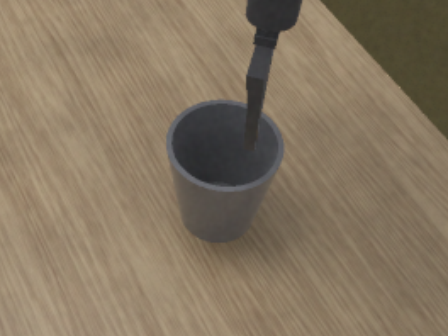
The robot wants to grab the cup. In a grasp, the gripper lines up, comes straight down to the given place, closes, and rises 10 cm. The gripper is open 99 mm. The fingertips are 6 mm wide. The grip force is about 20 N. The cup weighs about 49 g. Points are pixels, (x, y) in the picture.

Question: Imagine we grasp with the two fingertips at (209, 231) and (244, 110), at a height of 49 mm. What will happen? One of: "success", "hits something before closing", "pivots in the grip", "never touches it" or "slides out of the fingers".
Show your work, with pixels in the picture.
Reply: Way in: clear.
The fingers overlap it by 23 mm from their tips.
Width at the pads: 70 mm
Once gripped, the pads press on it head-on.
Weight: about 49 g
Center of mass: (220, 181), 4 mm horizontally from the middle of where it's gripped
The pads can hold that.
Answer: success
